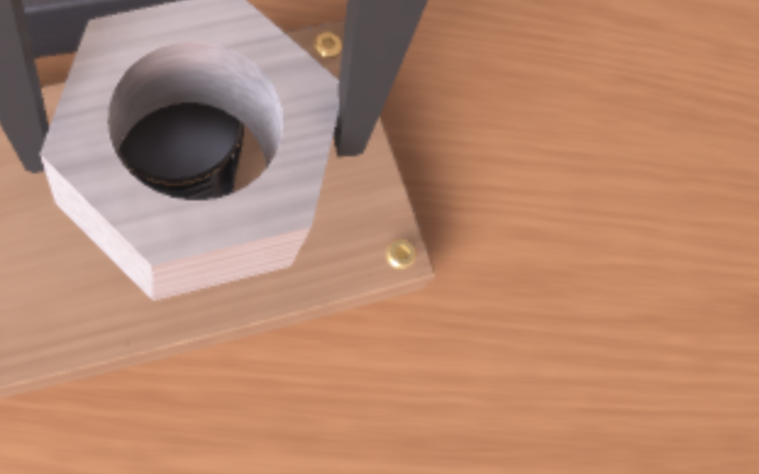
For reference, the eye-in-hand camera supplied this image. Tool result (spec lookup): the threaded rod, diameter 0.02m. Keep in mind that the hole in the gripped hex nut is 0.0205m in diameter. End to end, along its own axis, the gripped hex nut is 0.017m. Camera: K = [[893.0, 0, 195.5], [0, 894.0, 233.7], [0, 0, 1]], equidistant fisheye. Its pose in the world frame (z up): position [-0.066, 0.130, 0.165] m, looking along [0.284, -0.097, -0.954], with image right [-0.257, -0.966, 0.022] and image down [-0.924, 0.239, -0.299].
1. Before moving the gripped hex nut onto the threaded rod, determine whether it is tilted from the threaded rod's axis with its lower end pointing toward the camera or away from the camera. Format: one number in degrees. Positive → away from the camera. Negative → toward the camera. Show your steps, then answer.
If it were straight, the gripped hex nut would be seen about 21° from end-on
It's seen about 22° from end-on
Its rear end leans 22 - 21 = 1° away from the camera, so its lower end points toward the camera
Final answer: -1

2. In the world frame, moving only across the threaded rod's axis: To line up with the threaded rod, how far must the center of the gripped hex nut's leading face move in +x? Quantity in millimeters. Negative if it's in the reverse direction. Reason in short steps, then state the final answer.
Move right ≈ -2.4 mm, along [-0.27, -0.96, 0.00]
Move away from the camera ≈ 8.6 mm, along [0.96, -0.27, 0.00]
x: -2.4 × -0.27 + 8.6 × 0.96 = 8.9 mm
Final answer: +8.9

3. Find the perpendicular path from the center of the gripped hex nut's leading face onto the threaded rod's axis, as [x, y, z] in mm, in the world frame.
[8.9, 0.0, 0.0]

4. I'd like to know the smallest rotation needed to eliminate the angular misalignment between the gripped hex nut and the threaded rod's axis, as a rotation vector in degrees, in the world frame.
[-1, 0, 0]

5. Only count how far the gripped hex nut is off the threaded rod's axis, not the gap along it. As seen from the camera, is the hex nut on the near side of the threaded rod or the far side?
near

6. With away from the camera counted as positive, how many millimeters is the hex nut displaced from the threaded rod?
-8.6 mm

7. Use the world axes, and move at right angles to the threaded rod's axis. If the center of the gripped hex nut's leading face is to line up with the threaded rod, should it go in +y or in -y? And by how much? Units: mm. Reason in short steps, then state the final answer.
Move right ≈ -2.4 mm, along [-0.27, -0.96, 0.00]
Move away from the camera ≈ 8.6 mm, along [0.96, -0.27, 0.00]
y: -2.4 × -0.96 + 8.6 × -0.27 = 0.0 mm
Final answer: 0.0 mm

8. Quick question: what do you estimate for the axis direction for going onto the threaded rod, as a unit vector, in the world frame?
[0.00, 0.00, -1.00]

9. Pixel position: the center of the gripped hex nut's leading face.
(190, 171)

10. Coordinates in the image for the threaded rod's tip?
(174, 117)

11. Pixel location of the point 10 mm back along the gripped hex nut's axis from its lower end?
(193, 141)

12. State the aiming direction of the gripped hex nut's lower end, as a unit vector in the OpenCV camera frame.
[-0.04, 0.30, 0.95]

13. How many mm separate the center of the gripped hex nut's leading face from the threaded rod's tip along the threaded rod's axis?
1.4 mm

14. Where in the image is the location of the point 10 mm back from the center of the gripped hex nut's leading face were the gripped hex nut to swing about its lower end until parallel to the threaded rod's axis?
(191, 141)

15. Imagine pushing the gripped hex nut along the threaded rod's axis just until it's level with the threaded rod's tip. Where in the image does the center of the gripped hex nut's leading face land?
(190, 175)

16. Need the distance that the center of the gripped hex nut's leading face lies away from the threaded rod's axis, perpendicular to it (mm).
8.9
